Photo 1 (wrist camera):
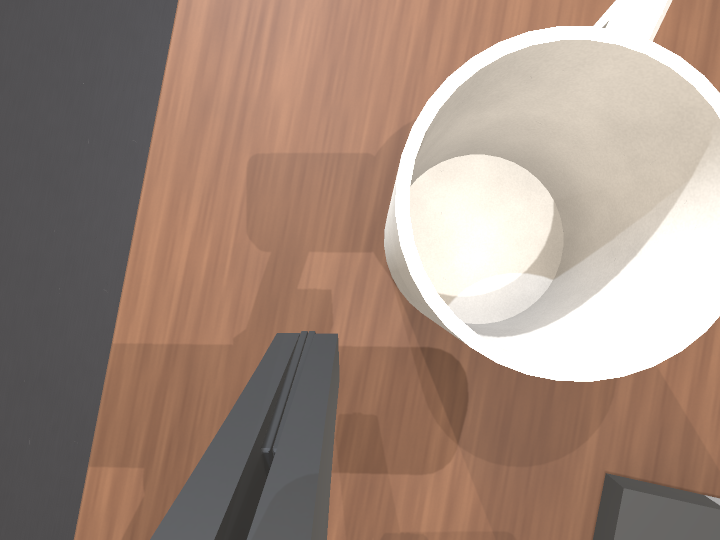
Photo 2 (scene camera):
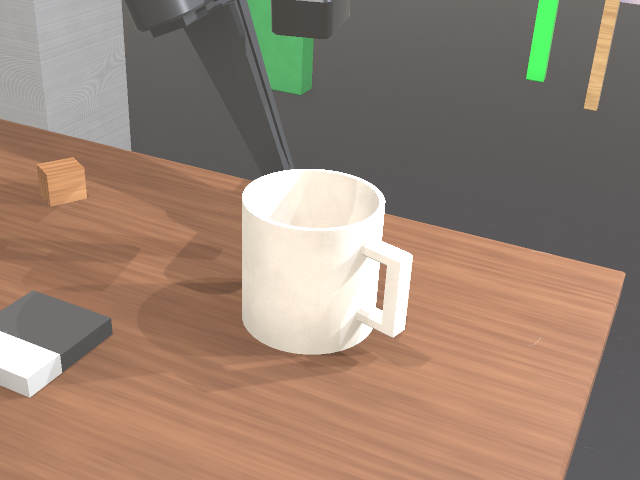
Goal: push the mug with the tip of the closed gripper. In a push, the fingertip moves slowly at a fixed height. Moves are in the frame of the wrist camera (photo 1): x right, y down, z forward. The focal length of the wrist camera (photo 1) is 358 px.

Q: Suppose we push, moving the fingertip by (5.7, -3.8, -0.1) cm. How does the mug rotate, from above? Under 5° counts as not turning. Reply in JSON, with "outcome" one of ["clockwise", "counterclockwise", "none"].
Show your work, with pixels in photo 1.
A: The push goes from (310, 352) to (497, 229).
In photo 1, it goes mostly right.
The center of mass is at (507, 216). Projected to the push's height, it's at (541, 200).
The push's line passes through the center of mass.
Pushing right, through the center of mass, slides it with almost no turn.
Answer: {"outcome": "none"}
